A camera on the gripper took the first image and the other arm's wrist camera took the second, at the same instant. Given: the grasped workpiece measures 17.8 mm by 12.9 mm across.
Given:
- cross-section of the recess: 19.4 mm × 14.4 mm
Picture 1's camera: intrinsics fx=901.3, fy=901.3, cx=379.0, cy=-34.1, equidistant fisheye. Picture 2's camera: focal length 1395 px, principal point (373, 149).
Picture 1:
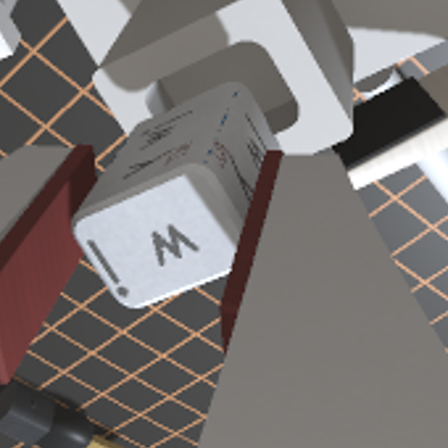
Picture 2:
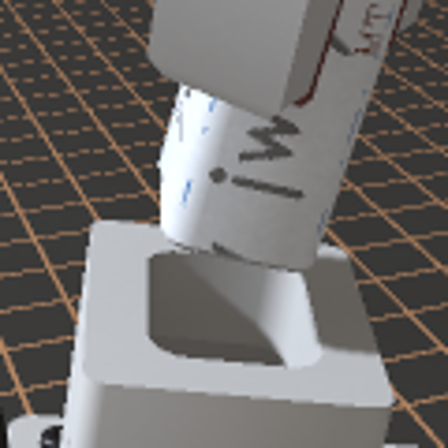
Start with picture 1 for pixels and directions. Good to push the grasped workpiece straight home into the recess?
No. Swing the grasped workpiece's rear end 3.2 deg right and 5.6 deg away from the camera, pivoting on its leading end. Shift the grasped workpiece 2 mm towards the camera. Then guide it straight in.

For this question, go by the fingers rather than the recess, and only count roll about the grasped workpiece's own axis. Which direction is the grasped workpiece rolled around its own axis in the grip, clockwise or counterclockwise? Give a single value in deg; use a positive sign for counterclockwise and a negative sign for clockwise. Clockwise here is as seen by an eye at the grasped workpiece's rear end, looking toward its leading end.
26.3
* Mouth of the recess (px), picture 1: (221, 105)
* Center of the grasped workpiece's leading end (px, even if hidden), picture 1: (206, 143)
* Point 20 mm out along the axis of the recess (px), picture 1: (198, 181)
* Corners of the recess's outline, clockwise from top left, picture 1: (135, 90), (256, 32), (308, 119), (189, 172)
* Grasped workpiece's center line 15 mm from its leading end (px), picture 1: (183, 193)
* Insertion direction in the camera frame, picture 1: [-0.02, -0.31, 0.95]
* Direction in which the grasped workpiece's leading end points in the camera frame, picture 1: [0.00, -0.20, 0.98]
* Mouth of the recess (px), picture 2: (231, 305)
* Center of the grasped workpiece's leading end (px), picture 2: (231, 216)
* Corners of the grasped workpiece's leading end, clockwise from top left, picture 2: (165, 162), (287, 190), (305, 275), (167, 246)
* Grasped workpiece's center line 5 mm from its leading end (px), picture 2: (247, 164)
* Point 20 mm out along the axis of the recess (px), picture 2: (271, 87)
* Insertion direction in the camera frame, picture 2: [-0.20, 0.92, 0.34]
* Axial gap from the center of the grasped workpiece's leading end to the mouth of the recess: 8 mm
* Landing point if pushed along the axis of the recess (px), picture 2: (217, 294)
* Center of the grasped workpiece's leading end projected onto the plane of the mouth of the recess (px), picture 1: (214, 116)

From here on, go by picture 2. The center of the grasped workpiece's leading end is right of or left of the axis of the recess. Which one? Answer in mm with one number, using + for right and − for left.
-1
